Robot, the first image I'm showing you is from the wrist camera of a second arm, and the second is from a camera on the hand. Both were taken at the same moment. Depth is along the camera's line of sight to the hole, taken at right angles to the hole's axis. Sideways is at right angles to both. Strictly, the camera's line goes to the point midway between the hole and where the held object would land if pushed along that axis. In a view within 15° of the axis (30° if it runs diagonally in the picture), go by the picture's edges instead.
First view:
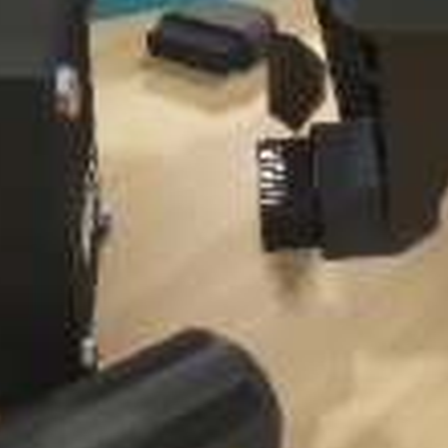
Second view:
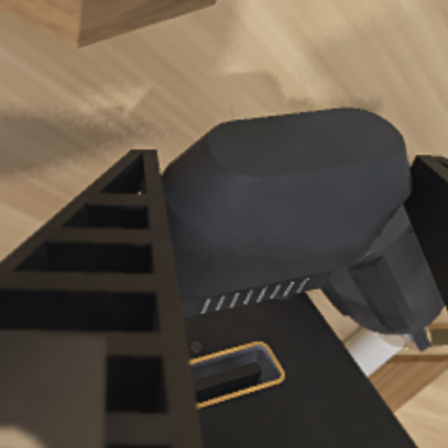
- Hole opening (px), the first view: (89, 200)
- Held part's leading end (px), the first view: (259, 193)
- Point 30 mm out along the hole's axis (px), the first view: (274, 198)
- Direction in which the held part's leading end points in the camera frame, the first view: [-0.99, 0.08, 0.13]
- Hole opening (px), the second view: (211, 378)
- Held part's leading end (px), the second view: (239, 283)
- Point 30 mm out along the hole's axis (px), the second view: (242, 267)
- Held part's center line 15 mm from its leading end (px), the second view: (272, 215)
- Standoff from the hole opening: 28 mm
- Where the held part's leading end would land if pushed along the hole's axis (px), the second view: (211, 383)
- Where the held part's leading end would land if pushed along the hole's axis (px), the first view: (89, 195)
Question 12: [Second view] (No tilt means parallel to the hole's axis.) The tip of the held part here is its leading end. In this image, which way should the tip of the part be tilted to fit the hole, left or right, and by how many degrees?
Right, 5.6 degrees
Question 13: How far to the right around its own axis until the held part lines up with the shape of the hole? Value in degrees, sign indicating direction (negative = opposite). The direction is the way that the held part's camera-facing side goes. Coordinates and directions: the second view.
1.4
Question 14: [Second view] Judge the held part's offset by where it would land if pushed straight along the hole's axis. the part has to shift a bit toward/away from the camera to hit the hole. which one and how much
away, 1 mm
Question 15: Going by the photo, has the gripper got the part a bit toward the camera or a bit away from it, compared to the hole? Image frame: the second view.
A bit toward the camera, 1 mm.
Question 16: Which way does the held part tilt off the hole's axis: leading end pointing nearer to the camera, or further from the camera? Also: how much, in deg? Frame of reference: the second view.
3.1 deg further
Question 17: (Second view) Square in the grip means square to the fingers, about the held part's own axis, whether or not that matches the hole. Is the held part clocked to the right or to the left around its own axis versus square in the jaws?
Right
